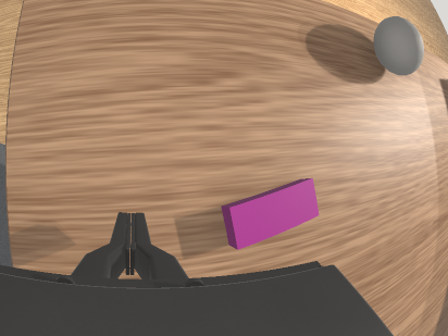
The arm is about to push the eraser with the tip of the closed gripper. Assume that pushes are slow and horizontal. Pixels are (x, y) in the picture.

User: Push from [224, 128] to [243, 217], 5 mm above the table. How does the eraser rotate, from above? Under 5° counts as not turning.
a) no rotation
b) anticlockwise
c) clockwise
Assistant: b
